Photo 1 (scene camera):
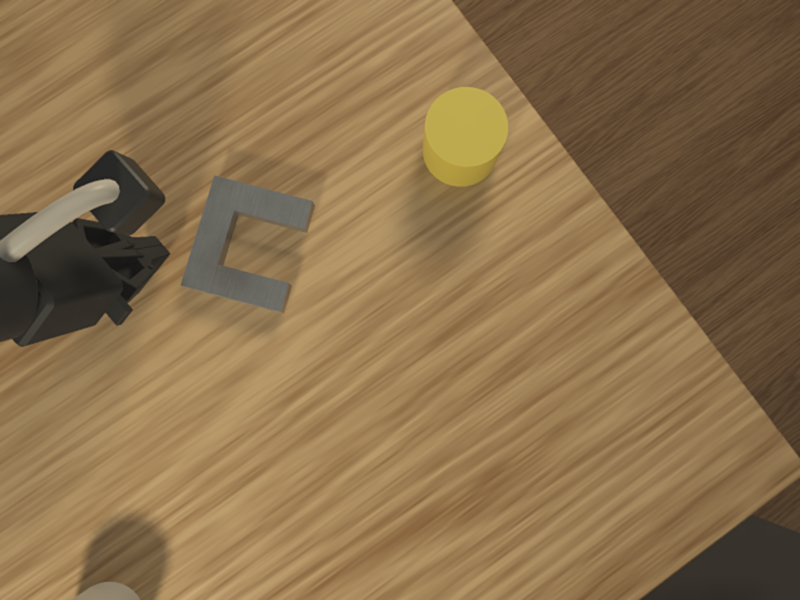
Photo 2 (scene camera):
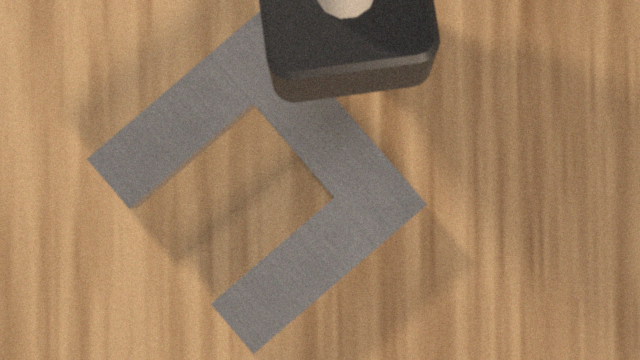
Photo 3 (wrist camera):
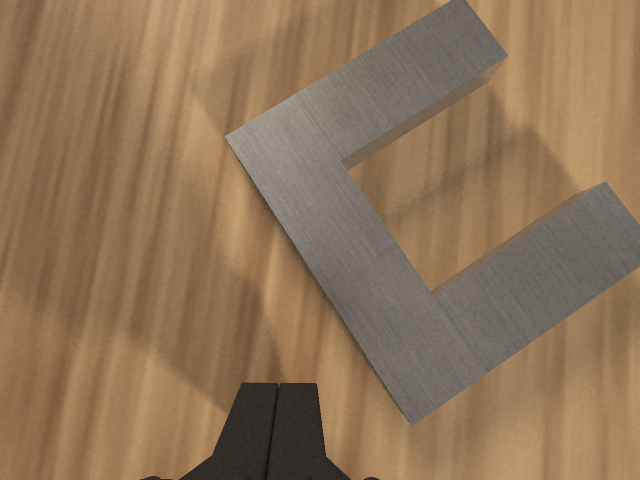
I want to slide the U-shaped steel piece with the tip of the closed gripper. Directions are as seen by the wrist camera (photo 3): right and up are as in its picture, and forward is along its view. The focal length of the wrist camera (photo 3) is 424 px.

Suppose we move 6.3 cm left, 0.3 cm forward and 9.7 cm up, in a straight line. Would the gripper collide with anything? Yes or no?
No

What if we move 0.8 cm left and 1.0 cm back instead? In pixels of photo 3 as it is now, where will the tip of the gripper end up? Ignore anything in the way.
(243, 436)

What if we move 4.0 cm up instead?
(280, 268)
